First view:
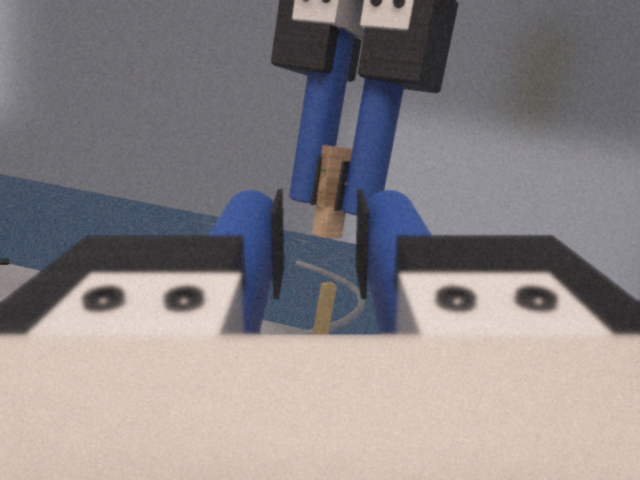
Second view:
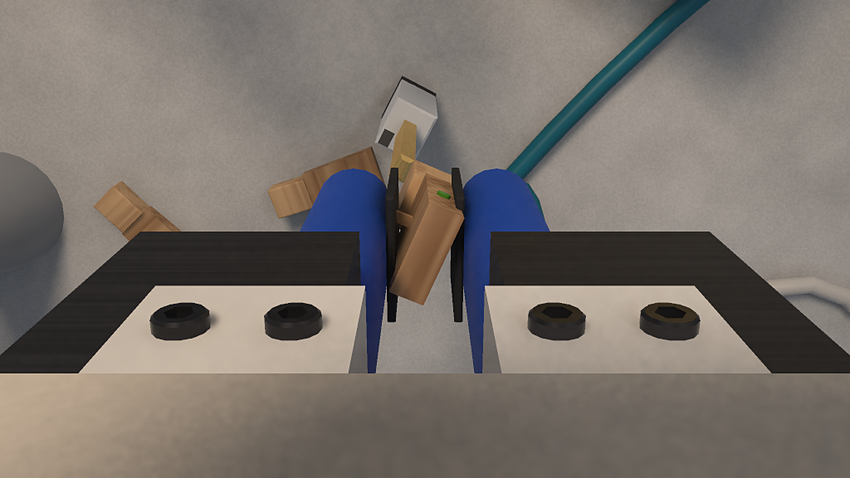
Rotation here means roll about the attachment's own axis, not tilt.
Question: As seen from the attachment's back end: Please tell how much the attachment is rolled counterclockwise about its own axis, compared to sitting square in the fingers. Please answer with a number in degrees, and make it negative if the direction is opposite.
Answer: -24
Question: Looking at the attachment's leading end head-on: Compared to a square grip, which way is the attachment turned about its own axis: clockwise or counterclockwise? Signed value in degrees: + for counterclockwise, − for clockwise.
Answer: +24
